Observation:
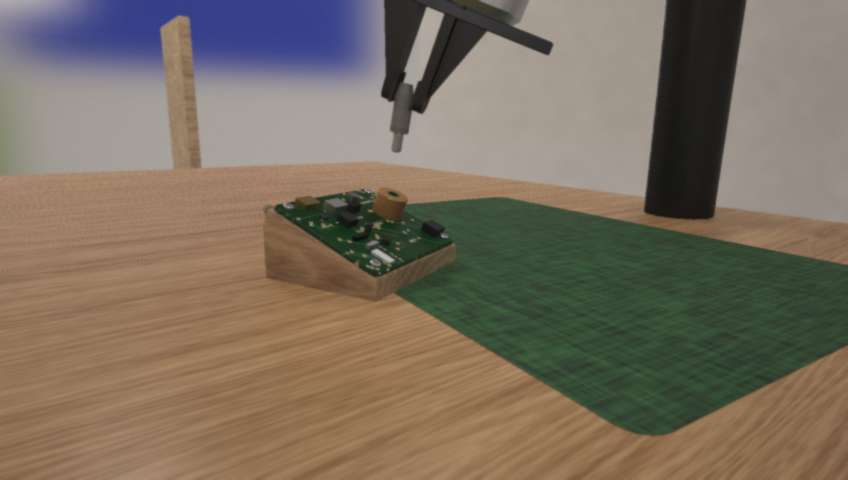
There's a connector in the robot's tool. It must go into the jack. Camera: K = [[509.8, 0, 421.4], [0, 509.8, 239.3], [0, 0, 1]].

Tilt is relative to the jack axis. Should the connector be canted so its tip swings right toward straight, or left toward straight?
Left
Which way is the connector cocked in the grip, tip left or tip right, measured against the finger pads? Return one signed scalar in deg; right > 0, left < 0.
11
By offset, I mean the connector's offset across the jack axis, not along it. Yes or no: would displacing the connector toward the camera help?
Yes
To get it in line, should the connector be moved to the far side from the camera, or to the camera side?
To the camera side, 4.6 mm.
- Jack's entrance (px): (393, 194)
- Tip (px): (395, 151)
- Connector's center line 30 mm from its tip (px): (404, 96)
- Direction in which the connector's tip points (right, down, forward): [-0.17, 0.92, 0.36]
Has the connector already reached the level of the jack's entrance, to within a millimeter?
No
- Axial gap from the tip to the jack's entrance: 22.2 mm
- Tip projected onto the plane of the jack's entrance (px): (383, 187)
